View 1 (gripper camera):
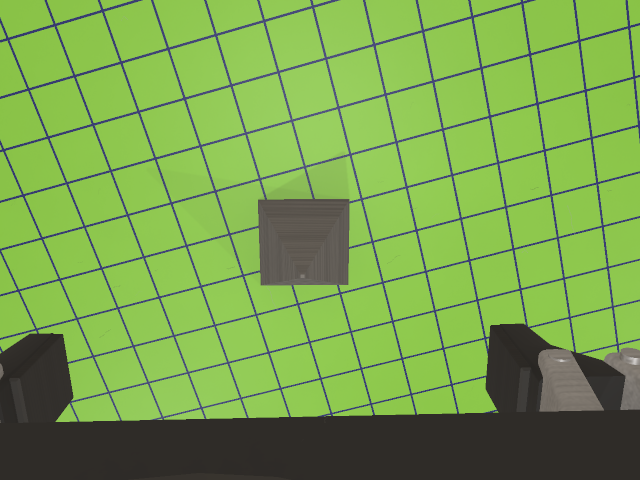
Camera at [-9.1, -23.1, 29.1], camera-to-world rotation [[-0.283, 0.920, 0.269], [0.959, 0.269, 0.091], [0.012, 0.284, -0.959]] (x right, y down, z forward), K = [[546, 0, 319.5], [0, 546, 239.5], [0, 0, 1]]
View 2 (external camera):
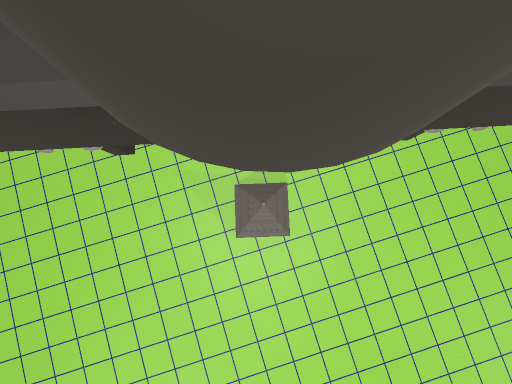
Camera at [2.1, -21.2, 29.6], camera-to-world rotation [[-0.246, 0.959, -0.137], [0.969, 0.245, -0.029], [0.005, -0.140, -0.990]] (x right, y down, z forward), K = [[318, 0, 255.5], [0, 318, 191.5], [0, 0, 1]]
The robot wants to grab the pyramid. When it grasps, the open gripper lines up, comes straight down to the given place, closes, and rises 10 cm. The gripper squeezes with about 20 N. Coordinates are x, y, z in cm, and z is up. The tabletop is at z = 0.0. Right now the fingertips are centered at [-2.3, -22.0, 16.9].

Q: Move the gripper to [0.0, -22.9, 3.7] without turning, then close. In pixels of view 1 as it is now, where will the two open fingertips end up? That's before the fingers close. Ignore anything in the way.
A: [159, 266] and [372, 262]

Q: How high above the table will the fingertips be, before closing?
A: 3.7 cm

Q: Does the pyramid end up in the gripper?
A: Yes
